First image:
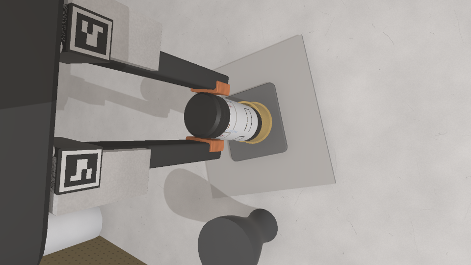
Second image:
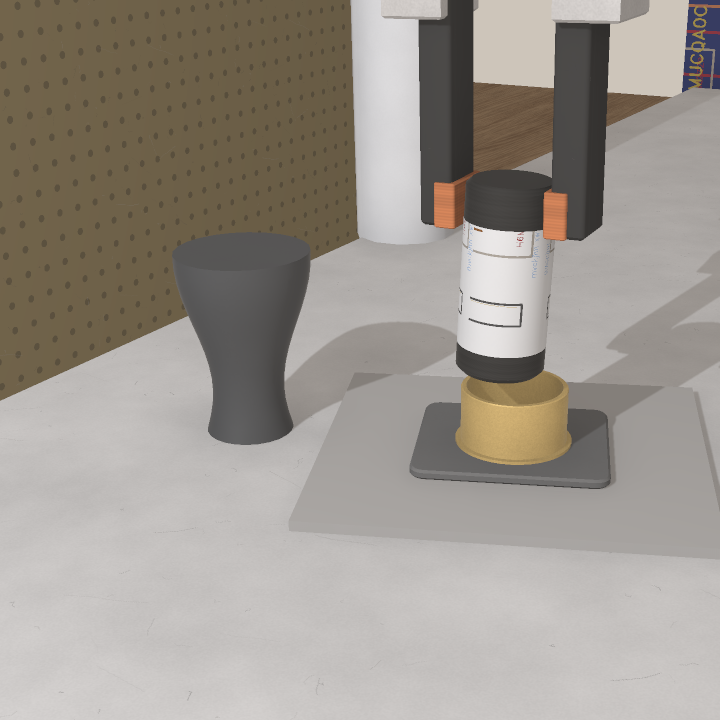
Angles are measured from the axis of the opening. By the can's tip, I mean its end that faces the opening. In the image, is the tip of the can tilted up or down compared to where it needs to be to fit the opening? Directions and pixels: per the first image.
down

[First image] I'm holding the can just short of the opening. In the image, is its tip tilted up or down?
Down

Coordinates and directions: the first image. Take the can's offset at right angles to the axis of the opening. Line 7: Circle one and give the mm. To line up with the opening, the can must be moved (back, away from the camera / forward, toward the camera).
Back, away from the camera, 10.8 mm

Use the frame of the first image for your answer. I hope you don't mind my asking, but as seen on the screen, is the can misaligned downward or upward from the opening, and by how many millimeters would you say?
Downward, 2.0 mm

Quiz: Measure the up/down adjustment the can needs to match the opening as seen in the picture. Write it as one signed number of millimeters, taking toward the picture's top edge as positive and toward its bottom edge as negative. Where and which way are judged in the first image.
+2.0 mm

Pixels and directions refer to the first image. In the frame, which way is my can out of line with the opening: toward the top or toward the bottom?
bottom
